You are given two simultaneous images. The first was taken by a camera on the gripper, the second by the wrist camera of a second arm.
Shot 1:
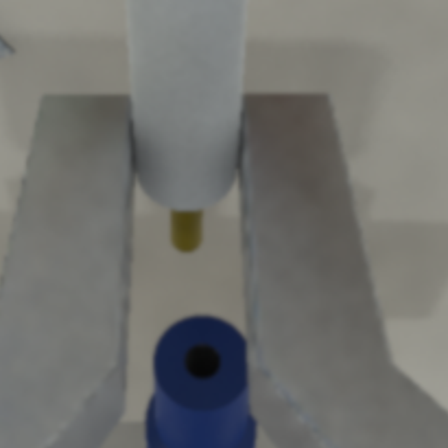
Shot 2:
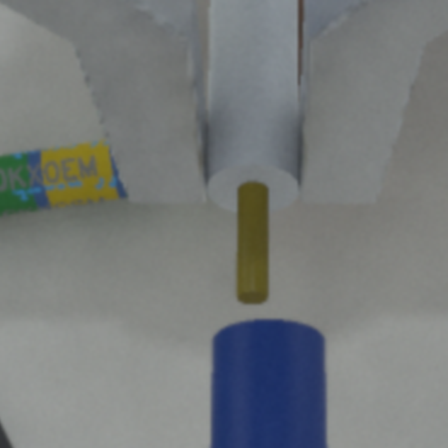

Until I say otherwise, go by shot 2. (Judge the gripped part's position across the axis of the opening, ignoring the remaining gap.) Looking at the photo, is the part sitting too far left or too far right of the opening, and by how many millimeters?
Too far left, 1.9 mm

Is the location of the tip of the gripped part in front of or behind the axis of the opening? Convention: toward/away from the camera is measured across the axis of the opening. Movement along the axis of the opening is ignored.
Behind

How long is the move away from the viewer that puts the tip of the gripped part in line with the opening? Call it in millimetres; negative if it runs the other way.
-10.6
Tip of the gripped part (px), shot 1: (186, 239)
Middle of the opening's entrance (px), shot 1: (202, 361)
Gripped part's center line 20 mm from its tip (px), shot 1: (186, 137)
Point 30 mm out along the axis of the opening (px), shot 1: (206, 222)
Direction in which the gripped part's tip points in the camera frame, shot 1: [0.00, 0.72, 0.69]
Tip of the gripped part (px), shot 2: (252, 298)
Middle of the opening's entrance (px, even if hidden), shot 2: (268, 342)
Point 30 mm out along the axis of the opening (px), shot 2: (268, 101)
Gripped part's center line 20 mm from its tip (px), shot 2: (253, 151)
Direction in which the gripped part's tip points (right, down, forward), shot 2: [0.00, 0.96, -0.29]
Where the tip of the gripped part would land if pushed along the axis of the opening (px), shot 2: (252, 378)
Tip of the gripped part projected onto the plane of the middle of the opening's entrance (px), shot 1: (186, 283)

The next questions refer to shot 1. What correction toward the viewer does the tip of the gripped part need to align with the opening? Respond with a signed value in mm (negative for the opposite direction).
10.5

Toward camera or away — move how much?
10.5 mm toward the camera.
